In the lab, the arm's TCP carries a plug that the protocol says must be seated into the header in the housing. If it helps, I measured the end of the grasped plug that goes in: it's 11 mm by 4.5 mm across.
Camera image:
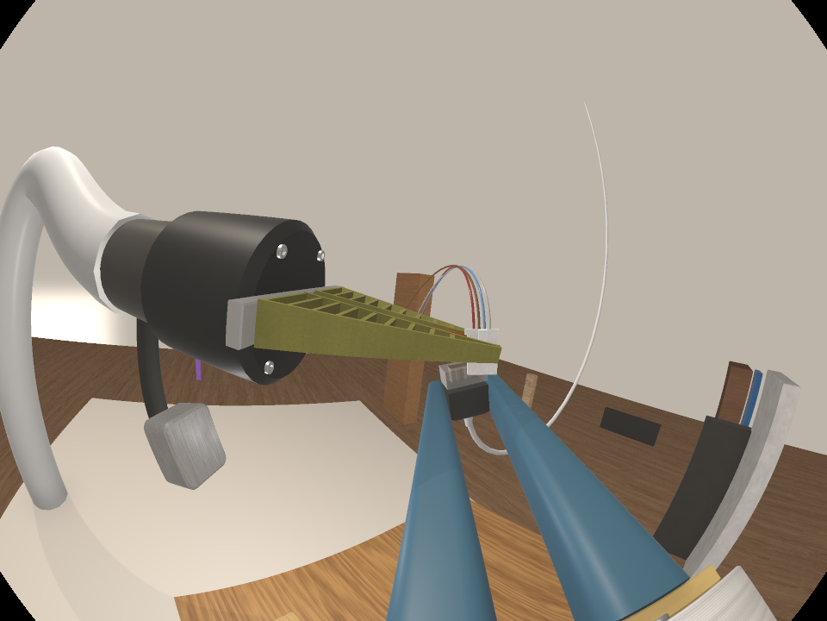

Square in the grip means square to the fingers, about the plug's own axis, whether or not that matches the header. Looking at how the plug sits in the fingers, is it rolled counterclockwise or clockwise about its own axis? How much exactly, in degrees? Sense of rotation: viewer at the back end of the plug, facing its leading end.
Clockwise, 0.6°
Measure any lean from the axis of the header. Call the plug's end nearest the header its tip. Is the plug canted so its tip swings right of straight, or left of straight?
Left
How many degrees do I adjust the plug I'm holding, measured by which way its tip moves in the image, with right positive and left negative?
7.1°
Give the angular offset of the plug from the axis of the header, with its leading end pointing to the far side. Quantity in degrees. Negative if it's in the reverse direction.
-9.4
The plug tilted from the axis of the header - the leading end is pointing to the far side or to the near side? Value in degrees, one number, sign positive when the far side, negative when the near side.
-9.4
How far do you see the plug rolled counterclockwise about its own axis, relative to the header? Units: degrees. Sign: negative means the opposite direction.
-14.8
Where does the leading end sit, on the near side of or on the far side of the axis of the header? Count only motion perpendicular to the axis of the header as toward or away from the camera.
Near side
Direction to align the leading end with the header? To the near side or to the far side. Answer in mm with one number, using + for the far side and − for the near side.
18.7
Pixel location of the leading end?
(481, 374)
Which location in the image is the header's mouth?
(462, 364)
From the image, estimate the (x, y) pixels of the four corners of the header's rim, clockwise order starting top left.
(447, 365), (472, 360), (476, 363), (450, 369)
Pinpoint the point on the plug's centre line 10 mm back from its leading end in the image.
(481, 347)
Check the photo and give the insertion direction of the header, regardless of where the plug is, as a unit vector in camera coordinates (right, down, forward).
[0.16, 0.98, 0.10]
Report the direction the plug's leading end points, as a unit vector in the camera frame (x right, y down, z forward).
[0.01, 1.00, -0.04]
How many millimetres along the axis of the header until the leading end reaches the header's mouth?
1.1 mm
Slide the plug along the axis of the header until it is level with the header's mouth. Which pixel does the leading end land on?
(481, 376)
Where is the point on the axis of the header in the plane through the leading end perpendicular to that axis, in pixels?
(461, 362)
